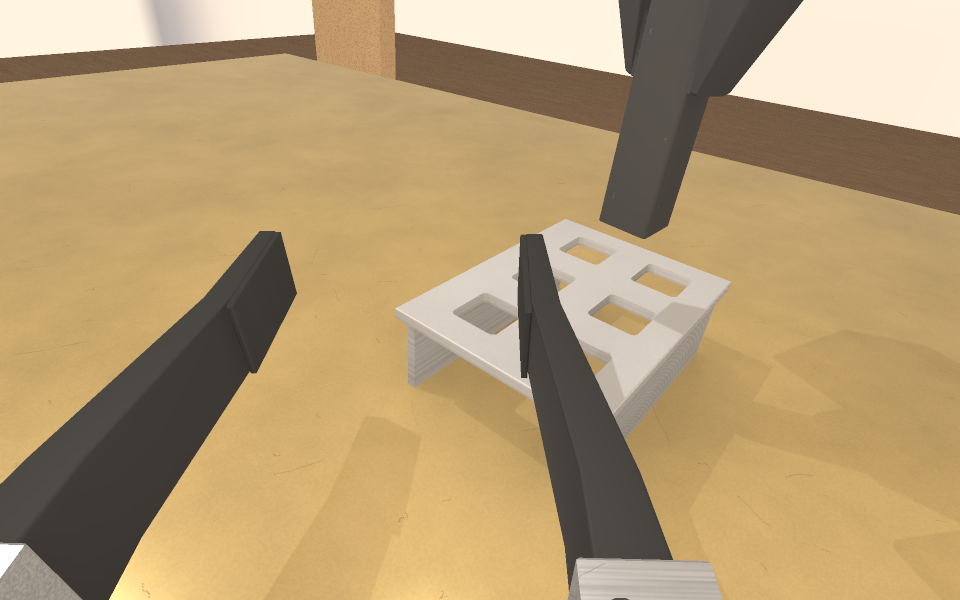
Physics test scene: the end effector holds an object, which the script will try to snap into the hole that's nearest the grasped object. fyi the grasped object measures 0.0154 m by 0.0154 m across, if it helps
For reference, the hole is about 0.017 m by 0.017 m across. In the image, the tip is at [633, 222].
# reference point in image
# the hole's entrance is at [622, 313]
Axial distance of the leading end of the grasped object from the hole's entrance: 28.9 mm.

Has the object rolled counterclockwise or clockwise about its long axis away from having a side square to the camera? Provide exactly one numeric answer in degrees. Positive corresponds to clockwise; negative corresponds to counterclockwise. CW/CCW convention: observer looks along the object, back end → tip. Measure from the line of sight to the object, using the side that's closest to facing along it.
24

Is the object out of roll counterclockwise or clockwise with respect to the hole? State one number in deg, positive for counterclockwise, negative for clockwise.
-3

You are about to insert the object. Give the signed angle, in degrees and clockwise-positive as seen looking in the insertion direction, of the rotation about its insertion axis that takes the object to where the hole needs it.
-3°

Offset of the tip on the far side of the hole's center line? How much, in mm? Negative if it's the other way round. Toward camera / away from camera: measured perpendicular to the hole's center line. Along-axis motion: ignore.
5

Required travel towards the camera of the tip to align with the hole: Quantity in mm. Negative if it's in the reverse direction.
5

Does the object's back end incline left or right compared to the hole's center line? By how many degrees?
right, 1°

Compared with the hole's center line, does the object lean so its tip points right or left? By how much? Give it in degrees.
left, 1°

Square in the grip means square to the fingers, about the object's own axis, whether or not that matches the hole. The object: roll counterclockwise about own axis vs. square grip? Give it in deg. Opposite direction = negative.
20
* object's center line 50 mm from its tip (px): [685, 36]
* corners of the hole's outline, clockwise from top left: [585, 313], [611, 293], [658, 314], [635, 336]
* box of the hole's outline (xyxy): [585, 293, 658, 336]
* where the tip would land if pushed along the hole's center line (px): [613, 303]
